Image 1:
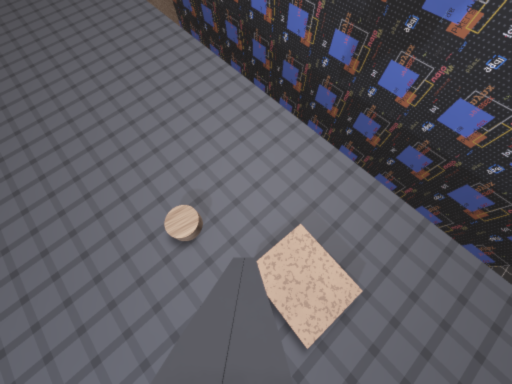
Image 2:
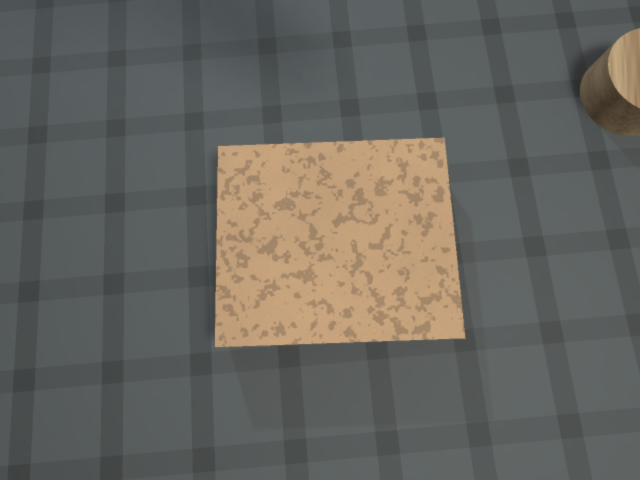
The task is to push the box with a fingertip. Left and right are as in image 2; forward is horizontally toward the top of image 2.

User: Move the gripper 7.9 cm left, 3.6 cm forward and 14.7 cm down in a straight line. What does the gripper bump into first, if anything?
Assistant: The table
